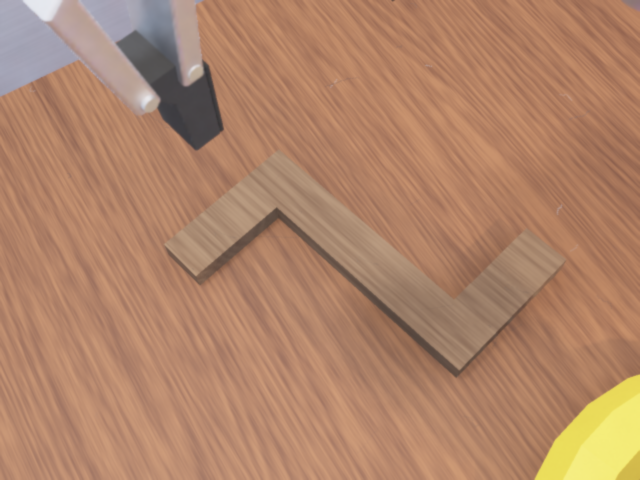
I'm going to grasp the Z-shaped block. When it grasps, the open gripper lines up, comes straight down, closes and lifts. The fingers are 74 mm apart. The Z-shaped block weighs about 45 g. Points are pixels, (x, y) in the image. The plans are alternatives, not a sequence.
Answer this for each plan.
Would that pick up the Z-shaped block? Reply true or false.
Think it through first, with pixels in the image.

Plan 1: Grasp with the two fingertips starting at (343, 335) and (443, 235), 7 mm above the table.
Way in: clear.
The fingers overlap it by 5 mm from their tips.
Width at the pads: 24 mm
Once gripped, the pads press on it head-on.
Weight: about 45 g
Center of mass: (362, 257), 22 mm horizontally from the middle of where it's gripped
The pads can hold that.
Answer: true

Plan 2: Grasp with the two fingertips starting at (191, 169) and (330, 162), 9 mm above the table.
Way in: clear.
The fingers overlap it by 3 mm from their tips.
They meet a corner or a slope.
That's too steep for friction to hold.
Answer: false

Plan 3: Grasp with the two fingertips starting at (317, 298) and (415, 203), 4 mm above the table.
Way in: clear.
The fingers overlap it by 8 mm from their tips.
Width at the pads: 24 mm
Once gripped, the pads press on it head-on.
Weight: about 45 g
Center of mass: (362, 257), 1 mm horizontally from the middle of where it's gripped
The pads can hold that.
Answer: true

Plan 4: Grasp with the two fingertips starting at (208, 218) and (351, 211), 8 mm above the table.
Way in: a finger hits the Z-shaped block at (352, 212).
Answer: false

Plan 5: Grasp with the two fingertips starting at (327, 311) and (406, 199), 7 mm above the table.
Way in: clear.
The fingers overlap it by 4 mm from their tips.
Width at the pads: 28 mm
Once gripped, the pads press on it about 10° from head-on.
Weight: about 45 g
Center of mass: (362, 257), 2 mm horizontally from the middle of where it's gripped
The pads can hold that.
Answer: true

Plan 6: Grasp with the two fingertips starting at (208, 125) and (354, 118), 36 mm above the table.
Way in: clear.
Between the pads: nothing. They close 24 mm short of it.
Answer: false

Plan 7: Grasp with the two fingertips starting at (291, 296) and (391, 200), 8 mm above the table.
Way in: clear.
The fingers overlap it by 4 mm from their tips.
Width at the pads: 24 mm
Once gripped, the pads press on it head-on.
Weight: about 45 g
Center of mass: (362, 257), 11 mm horizontally from the middle of where it's gripped
The pads can hold that.
Answer: true

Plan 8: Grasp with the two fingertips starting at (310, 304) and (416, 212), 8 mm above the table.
Way in: clear.
The fingers overlap it by 4 mm from their tips.
Width at the pads: 24 mm
Once gripped, the pads press on it head-on.
Weight: about 45 g
Center of mass: (362, 257), 2 mm horizontally from the middle of where it's gripped
The pads can hold that.
Answer: true
